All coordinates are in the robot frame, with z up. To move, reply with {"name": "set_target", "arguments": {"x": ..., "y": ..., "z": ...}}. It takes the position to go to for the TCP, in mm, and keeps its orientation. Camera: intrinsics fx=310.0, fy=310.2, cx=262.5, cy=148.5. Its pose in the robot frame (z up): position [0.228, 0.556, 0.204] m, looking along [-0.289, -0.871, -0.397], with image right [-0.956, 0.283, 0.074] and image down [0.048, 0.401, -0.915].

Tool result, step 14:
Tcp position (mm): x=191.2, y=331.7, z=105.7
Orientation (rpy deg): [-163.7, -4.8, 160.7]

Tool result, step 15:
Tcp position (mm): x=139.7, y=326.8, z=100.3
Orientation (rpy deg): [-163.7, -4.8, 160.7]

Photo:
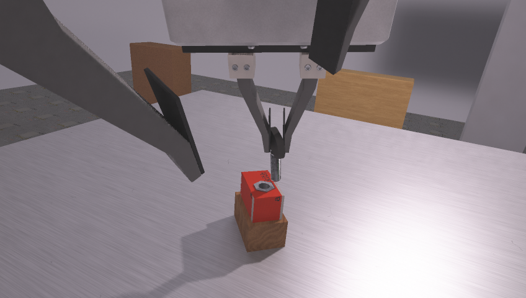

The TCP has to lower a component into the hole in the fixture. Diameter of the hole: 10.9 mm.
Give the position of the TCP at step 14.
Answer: x=191.2, y=331.7, z=105.7
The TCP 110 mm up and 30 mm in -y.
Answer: {"name": "set_target", "arguments": {"x": 139.7, "y": 296.8, "z": 210.3}}
